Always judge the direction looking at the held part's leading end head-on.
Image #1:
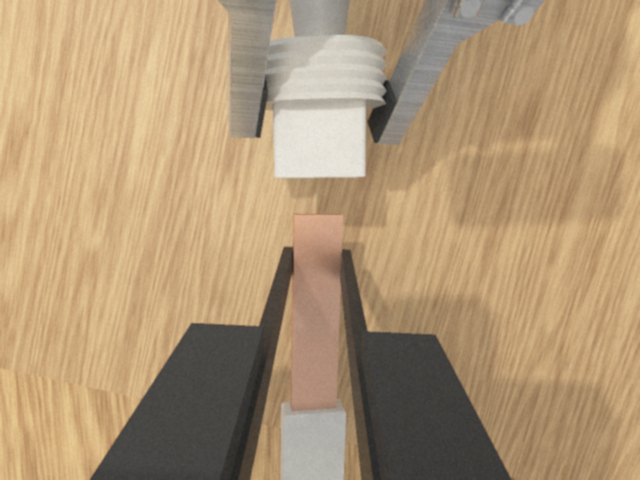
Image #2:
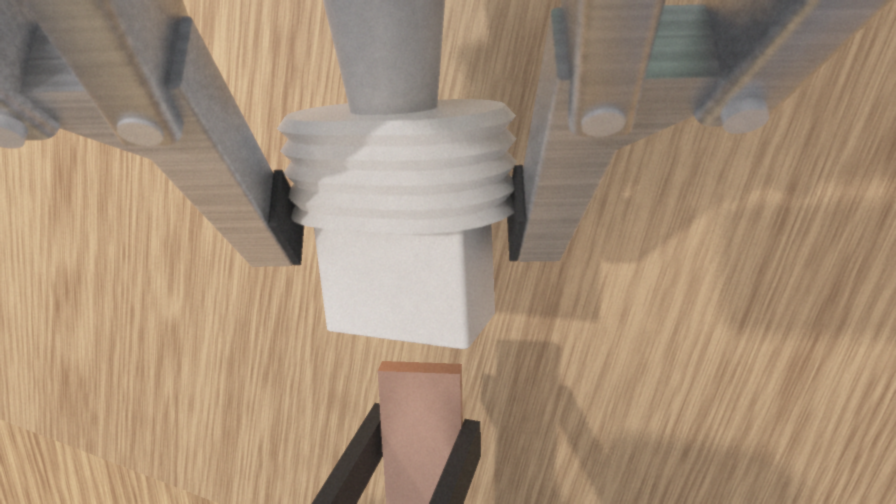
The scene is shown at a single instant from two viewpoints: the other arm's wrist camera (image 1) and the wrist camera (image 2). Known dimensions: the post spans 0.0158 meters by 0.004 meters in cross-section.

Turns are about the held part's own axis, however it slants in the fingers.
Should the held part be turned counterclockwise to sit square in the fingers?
no
